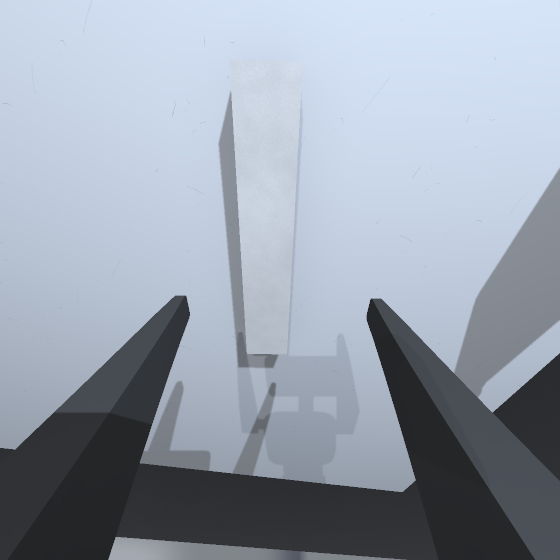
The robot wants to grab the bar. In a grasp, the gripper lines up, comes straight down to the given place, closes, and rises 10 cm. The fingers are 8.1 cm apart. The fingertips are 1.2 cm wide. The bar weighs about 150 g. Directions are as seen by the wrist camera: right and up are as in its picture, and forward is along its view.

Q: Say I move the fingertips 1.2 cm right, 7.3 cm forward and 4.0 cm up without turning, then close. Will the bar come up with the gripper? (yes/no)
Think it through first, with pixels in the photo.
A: Open fingertips: (239, 239) and (352, 241)
Their height above the table: 0.8 cm
Way in: clear.
The fingers overlap it by 1.7 cm from their tips.
Width at the pads: 3.4 cm
Once gripped, the pads press on it head-on.
Weight: about 150 g
Center of mass: (267, 242), 0.1 cm horizontally from the middle of where it's gripped
The pads can hold that.
Answer: yes

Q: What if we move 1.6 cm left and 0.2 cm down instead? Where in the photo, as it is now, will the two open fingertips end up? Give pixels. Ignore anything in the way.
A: (153, 308) and (333, 310)

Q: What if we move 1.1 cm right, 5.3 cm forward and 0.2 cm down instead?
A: (232, 300) and (358, 302)
